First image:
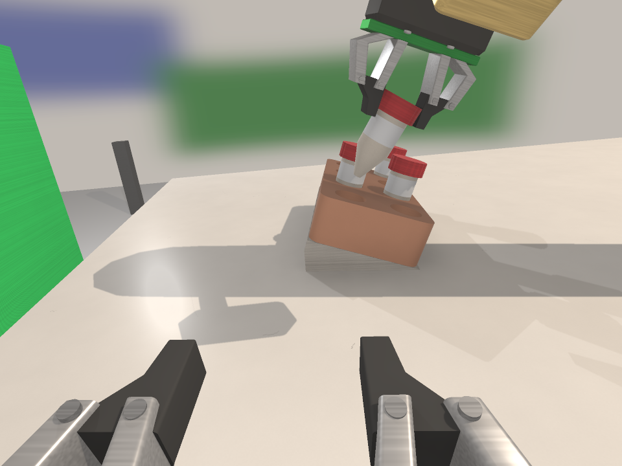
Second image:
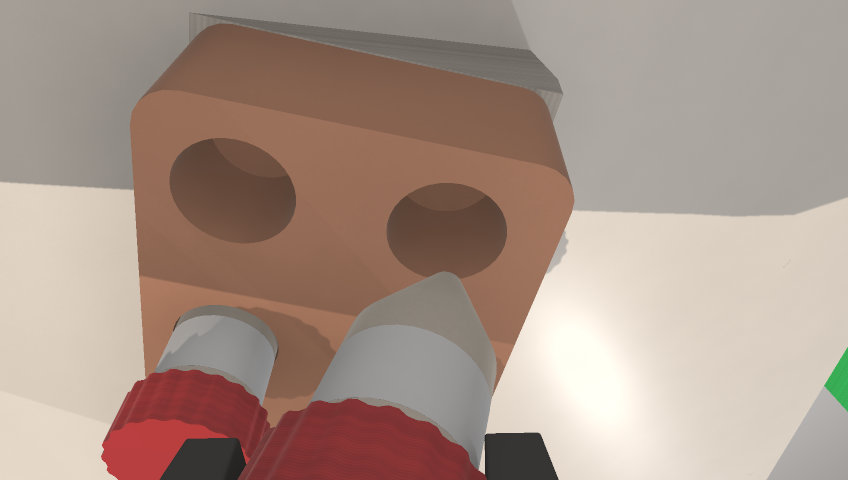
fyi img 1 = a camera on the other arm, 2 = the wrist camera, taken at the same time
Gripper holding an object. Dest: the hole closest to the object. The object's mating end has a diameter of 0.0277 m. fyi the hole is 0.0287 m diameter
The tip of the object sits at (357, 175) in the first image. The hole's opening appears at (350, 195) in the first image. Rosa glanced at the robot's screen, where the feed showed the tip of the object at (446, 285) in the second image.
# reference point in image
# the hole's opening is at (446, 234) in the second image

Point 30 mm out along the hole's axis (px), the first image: (360, 162)
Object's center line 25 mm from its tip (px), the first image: (372, 149)
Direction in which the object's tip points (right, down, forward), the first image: [-0.44, 0.78, 0.45]
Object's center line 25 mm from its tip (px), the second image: (420, 359)
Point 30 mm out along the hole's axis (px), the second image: (447, 323)
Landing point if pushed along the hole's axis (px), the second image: (446, 233)
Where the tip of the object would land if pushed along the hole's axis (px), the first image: (350, 196)

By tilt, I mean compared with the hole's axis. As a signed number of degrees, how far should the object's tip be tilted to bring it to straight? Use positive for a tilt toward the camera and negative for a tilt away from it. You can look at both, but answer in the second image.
+8°

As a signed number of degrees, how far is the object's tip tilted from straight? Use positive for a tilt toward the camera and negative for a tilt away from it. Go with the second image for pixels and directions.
-8°

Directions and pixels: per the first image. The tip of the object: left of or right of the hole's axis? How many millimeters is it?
Right, 0.2 mm
